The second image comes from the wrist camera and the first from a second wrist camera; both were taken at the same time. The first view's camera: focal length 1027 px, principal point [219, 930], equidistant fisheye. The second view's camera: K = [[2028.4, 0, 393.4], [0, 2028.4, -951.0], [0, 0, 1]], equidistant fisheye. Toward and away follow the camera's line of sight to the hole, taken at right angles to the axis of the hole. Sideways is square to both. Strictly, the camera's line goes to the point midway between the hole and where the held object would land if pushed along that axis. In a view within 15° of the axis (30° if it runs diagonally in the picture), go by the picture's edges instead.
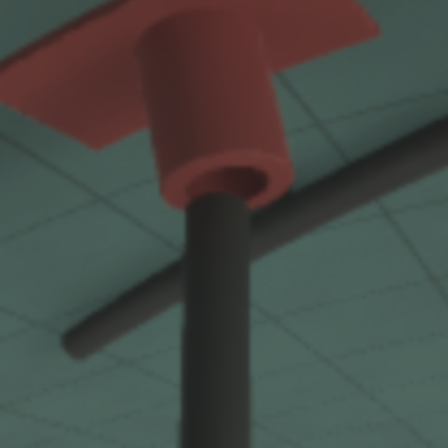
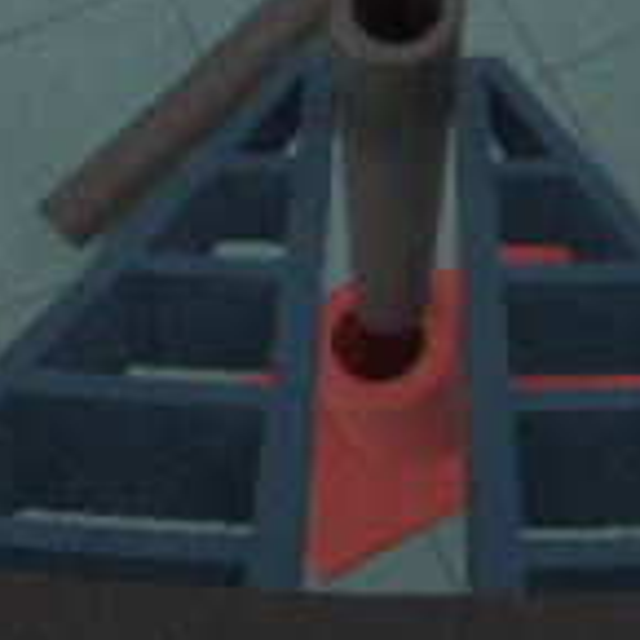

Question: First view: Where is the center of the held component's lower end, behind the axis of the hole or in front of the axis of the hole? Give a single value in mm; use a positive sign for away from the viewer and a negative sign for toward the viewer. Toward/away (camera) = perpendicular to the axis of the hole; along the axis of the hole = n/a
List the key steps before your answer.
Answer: The first view: tip at [217, 211], hole at [228, 186]
The second view: tip at [391, 297], hole at [378, 339]
Let g be the gap along the axis, d the offset away from the first view's camera, and s the offset to the right in the first view
s ≈ -2.3 mm
In the first view it looks 3.8 mm out along the axis: 0.87 g + 0.49 d = 3.8
In the second view it looks 4.4 mm out along the axis: 0.37 g + 0.87 d + 0.33 s = 4.4
Solving: g = 1.4 mm, d = 5.4 mm
Final answer: 5.4
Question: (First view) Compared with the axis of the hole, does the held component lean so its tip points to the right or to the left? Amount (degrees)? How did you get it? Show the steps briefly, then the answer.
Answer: Tip at [217, 211]
30 mm back along its center line: [215, 369]
If it were straight, that would be at [250, 383]
The difference has a component of 30.2 px to the left
At about 7.07 px/mm, that's 30.2 / 7.07 = 4.3 mm
Its back end leans asin(4.3 / 30) = 8° that way, so its tip points to the right
Final answer: 8 deg right
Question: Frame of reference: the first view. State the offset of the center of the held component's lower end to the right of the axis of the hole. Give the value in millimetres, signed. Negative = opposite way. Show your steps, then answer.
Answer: Tip at [217, 211], hole at [228, 186]
Gap along the axis ≈ 1.4 mm
Pushed straight in, it lands at [215, 204]
Its miss has a component of 15.4 px to the left
Scale that way ≈ 6.77 px/mm
Offset = 15.4 / 6.77 = 2.3 mm
Final answer: -2.3
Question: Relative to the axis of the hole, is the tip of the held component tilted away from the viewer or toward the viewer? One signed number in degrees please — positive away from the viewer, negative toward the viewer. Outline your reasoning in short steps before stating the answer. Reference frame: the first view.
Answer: If it were straight, the held component would be seen about 62° from end-on
It's seen about 51° from end-on
Its back end leans 62 - 51 = 11° toward the viewer, so its tip points away from the viewer
Final answer: 11
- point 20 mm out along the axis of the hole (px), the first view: [250, 299]
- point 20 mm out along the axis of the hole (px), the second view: [351, 287]
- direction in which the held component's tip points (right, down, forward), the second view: [0.00, 0.70, 0.71]
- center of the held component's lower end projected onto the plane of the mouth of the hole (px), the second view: [392, 301]
